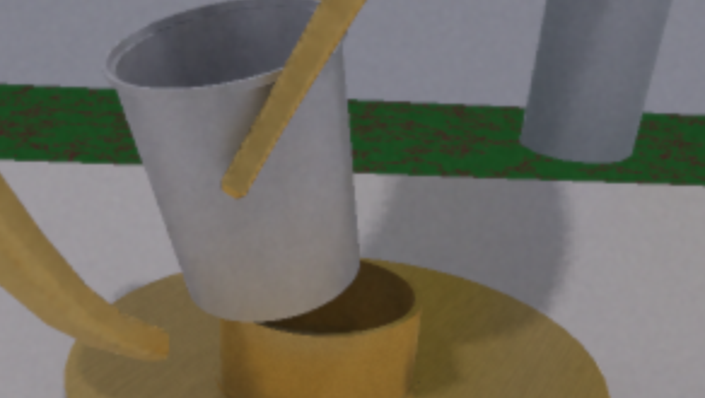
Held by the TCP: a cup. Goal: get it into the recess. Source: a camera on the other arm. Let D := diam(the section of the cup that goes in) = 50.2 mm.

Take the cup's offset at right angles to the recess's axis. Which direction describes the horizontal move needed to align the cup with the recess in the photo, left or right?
Right

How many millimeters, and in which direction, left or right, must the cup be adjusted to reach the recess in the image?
14.3 mm, right

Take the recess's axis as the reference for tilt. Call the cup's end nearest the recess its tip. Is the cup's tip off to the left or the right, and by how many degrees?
The right, 11°

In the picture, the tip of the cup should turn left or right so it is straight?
left

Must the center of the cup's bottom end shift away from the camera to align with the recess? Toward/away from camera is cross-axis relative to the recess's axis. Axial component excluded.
Yes

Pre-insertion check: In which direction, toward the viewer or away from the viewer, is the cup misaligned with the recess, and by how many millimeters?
Toward the viewer, 8.3 mm

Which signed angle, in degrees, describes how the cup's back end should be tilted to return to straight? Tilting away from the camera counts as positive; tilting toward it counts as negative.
+10°
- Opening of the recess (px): [321, 290]
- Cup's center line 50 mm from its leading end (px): [236, 96]
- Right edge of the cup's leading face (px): [360, 258]
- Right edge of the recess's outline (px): [414, 294]
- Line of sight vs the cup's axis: 58°
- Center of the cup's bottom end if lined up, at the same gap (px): [323, 260]
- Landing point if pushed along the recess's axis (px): [272, 299]
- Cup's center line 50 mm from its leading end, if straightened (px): [277, 84]
